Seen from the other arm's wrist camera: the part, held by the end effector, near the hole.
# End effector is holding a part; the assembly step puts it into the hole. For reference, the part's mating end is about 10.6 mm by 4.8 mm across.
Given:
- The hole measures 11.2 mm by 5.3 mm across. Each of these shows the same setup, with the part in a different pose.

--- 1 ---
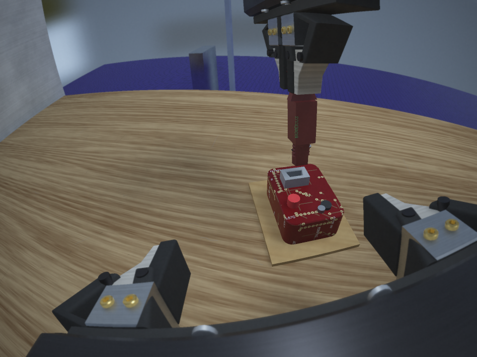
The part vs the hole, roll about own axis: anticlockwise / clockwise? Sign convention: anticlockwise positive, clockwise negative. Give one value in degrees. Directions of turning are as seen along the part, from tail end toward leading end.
2

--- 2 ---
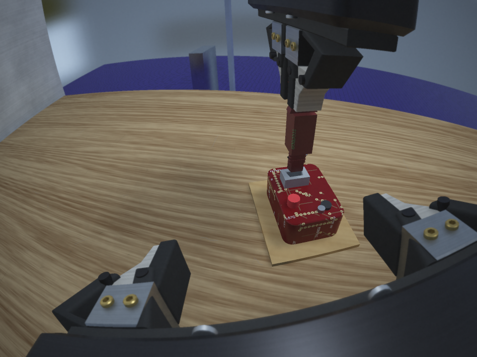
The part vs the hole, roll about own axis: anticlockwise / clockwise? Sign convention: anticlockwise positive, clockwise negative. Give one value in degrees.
0

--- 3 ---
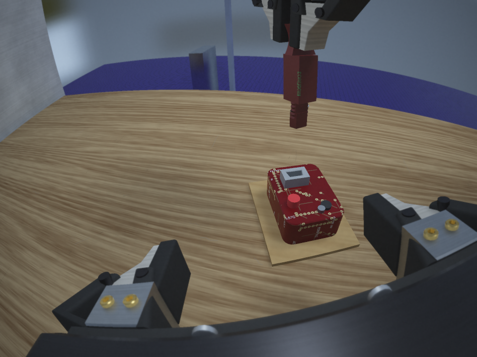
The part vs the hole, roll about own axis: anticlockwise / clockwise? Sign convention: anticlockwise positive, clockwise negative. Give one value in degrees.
20

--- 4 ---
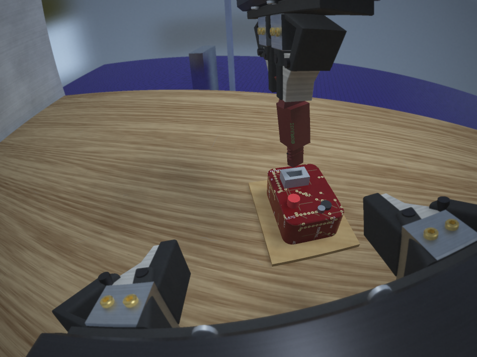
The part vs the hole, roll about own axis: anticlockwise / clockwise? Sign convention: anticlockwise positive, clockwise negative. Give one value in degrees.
19

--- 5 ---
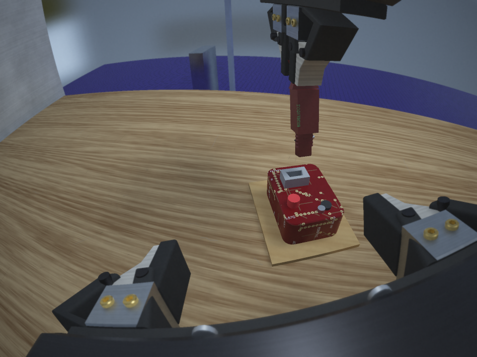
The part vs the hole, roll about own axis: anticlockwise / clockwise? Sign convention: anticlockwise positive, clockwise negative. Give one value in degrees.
0

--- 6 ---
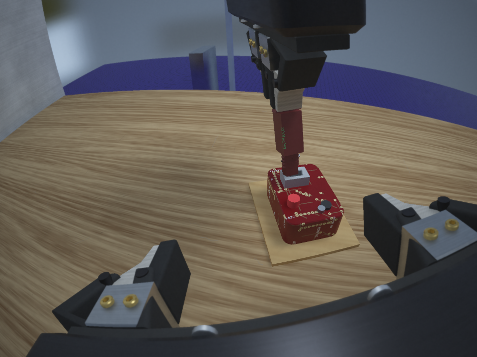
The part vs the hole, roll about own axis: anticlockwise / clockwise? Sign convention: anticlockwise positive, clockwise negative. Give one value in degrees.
6

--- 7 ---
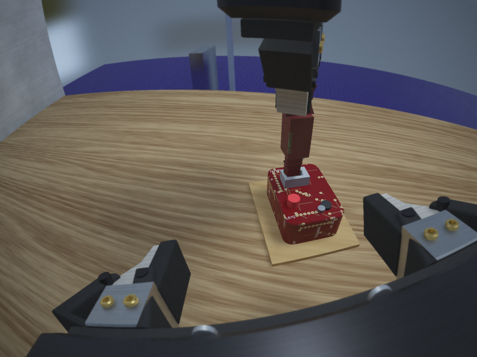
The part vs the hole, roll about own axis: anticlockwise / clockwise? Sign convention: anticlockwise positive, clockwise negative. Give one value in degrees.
2

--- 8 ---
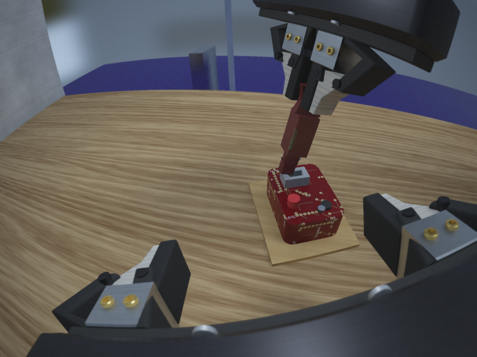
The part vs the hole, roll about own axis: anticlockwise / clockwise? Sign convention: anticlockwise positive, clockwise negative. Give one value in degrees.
0
